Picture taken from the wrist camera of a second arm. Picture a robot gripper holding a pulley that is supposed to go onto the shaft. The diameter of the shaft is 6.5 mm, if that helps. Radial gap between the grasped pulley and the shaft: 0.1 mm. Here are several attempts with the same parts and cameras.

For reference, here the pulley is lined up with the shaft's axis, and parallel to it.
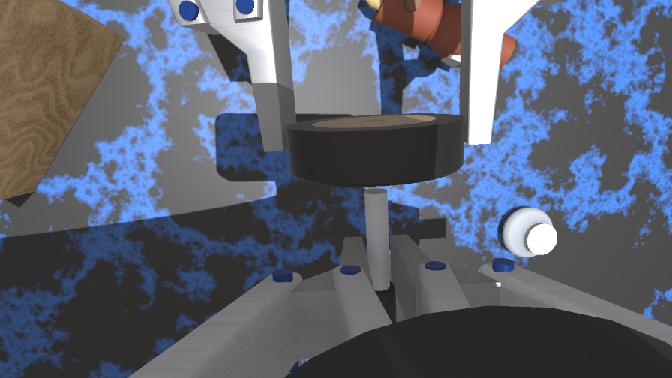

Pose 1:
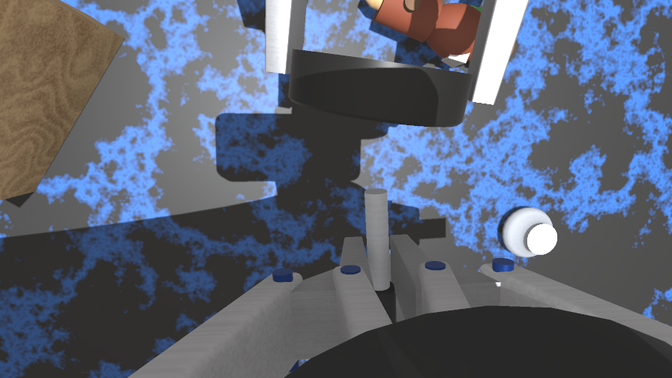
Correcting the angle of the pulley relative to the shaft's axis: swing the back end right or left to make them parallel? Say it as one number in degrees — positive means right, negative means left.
-11.4
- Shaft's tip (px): (375, 191)
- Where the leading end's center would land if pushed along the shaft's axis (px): (376, 189)
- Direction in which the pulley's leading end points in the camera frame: [-0.13, 0.94, 0.31]

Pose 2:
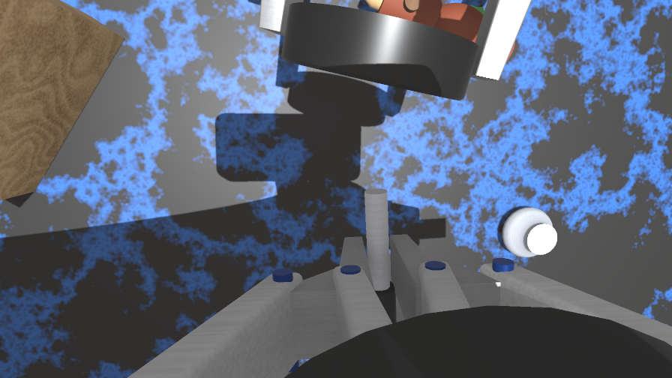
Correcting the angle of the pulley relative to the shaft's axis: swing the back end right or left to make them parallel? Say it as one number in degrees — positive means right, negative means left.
-15.9
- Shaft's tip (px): (375, 191)
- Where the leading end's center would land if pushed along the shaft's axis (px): (375, 193)
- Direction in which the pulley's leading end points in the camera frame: [-0.21, 0.93, 0.29]

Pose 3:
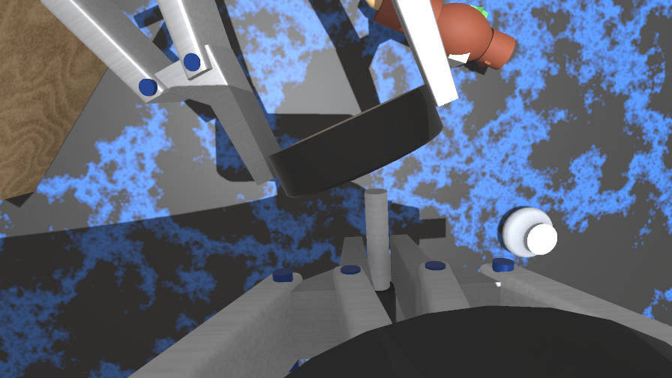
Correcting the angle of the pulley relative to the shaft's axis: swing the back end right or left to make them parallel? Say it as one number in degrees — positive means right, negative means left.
21.1
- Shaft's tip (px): (375, 191)
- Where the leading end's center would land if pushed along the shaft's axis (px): (364, 190)
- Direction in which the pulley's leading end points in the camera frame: [0.41, 0.90, 0.16]

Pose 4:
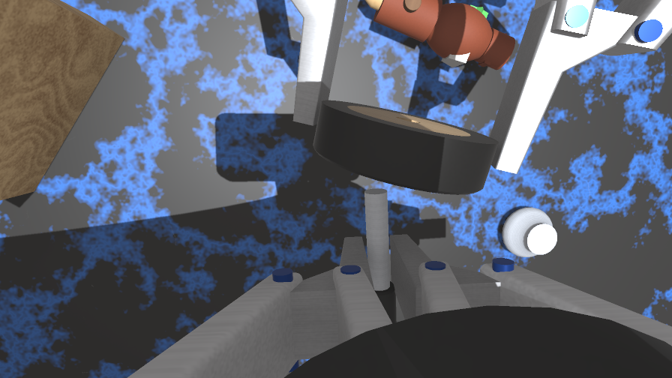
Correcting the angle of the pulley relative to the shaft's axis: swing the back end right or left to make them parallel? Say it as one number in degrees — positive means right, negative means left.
-15.6
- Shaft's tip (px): (375, 191)
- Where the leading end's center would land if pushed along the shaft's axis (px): (396, 190)
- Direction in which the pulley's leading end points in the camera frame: [-0.21, 0.94, 0.29]

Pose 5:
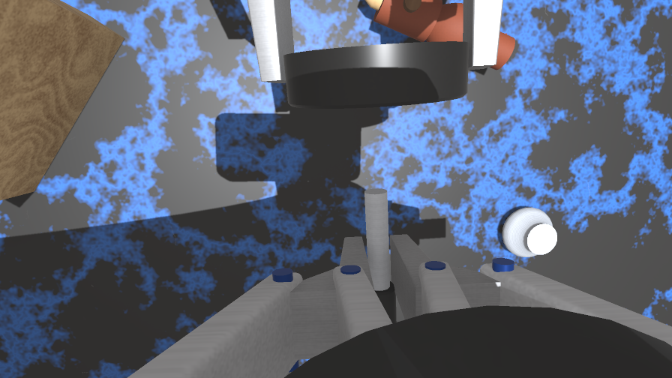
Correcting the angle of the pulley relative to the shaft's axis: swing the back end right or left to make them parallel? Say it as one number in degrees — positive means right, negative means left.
-0.2
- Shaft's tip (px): (375, 191)
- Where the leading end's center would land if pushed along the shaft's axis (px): (378, 190)
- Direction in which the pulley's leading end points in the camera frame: [0.06, 0.96, 0.29]

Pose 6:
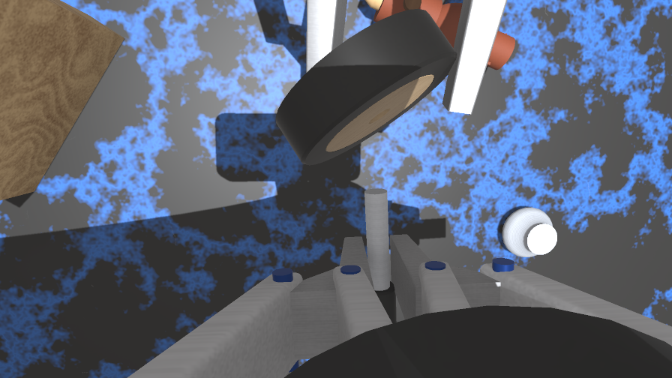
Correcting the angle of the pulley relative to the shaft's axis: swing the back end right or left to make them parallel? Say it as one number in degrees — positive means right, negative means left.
31.2
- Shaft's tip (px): (375, 191)
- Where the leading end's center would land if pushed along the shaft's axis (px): (382, 195)
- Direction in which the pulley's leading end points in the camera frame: [0.54, 0.84, -0.08]
